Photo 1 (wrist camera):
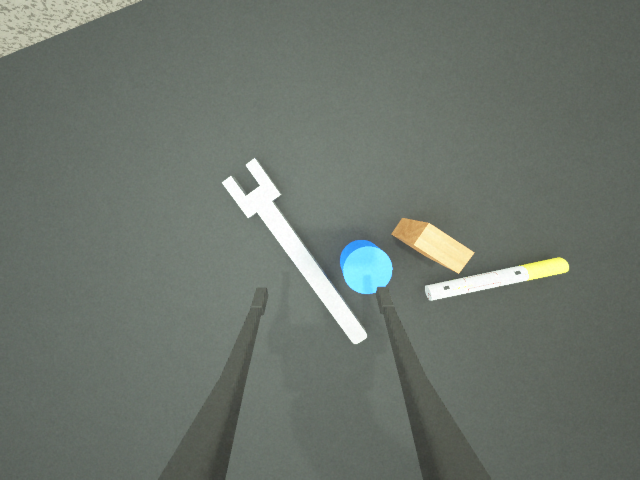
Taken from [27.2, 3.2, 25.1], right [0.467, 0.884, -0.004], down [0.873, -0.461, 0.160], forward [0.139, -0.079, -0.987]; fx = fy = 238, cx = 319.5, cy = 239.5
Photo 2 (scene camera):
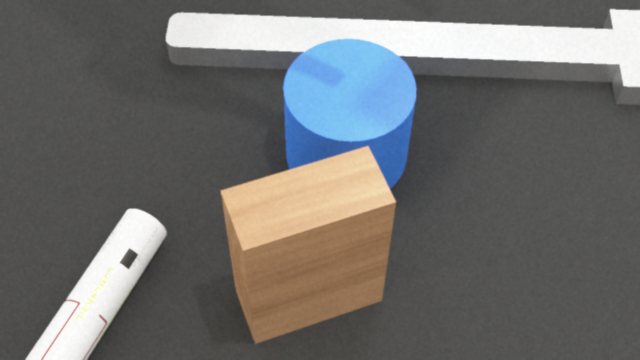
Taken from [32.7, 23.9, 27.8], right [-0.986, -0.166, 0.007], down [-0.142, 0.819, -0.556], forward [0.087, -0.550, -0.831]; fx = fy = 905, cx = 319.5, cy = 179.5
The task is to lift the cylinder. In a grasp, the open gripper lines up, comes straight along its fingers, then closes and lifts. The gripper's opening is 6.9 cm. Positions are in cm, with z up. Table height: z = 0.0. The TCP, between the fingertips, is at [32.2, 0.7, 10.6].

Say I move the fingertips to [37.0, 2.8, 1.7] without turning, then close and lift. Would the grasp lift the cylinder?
No

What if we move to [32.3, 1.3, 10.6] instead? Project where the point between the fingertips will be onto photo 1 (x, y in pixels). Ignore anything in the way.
[331, 287]

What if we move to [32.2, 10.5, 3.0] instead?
[416, 212]

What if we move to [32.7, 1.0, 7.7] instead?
[328, 280]

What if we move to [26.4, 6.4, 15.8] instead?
[386, 143]

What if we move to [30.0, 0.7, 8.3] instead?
[307, 252]

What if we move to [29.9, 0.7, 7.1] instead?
[308, 247]

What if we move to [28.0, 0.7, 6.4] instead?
[297, 226]

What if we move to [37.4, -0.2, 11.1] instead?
[346, 367]
